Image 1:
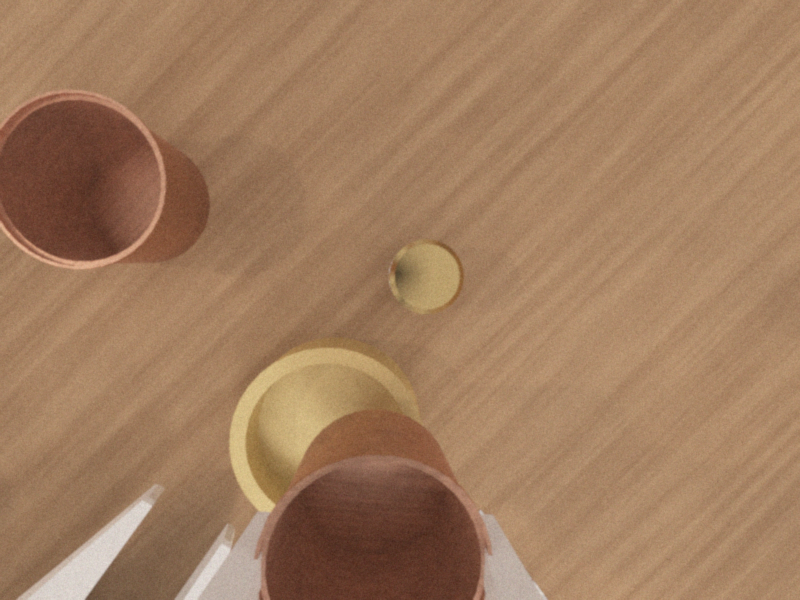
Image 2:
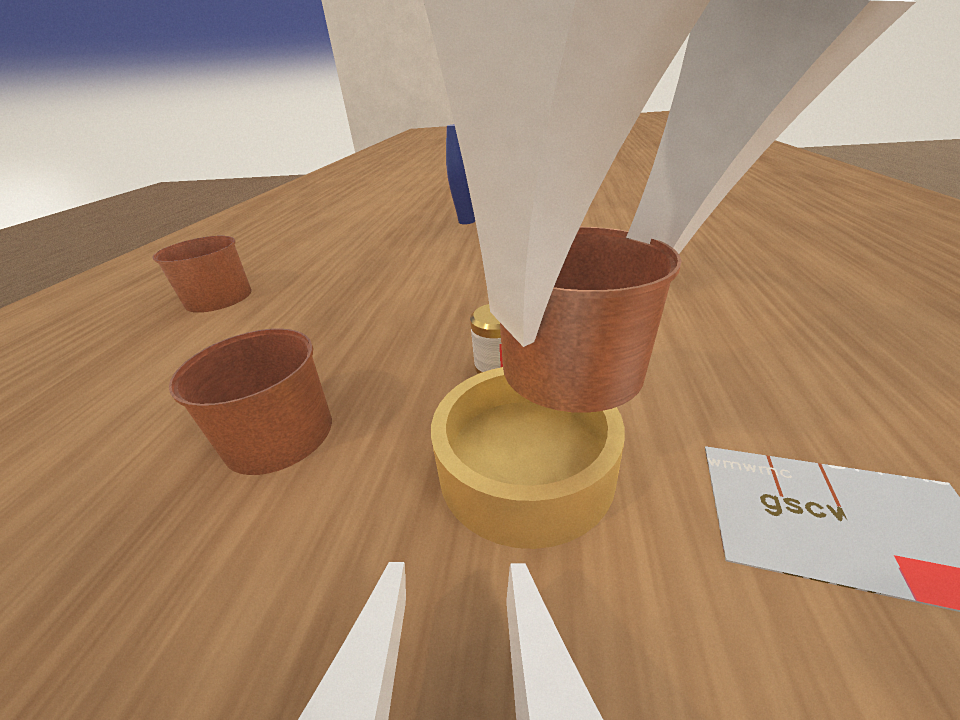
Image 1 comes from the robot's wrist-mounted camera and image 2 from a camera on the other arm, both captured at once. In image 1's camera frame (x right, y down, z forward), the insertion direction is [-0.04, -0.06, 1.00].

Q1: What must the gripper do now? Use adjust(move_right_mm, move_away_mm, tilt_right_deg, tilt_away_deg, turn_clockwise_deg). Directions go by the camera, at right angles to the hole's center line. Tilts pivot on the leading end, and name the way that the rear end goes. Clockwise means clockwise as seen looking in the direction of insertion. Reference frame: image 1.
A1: adjust(-19.7, -2.7, -2, 0, 0)
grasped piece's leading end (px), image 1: [374, 483]
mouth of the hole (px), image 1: [327, 443]
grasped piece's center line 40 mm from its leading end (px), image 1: [374, 558]
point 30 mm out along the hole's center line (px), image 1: [315, 479]
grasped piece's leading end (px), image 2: [571, 367]
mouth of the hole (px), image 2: [525, 420]
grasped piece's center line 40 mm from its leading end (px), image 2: [580, 268]
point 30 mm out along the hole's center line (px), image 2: [524, 359]
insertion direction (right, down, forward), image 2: [0.07, 0.82, 0.57]
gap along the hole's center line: 21 mm
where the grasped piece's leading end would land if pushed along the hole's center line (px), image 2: [569, 407]
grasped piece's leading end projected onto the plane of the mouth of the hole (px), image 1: [375, 458]
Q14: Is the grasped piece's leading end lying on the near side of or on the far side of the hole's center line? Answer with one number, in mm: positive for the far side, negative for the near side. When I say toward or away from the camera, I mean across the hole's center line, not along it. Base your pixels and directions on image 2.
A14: 9
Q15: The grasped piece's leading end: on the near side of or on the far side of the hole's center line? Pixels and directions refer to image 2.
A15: far side
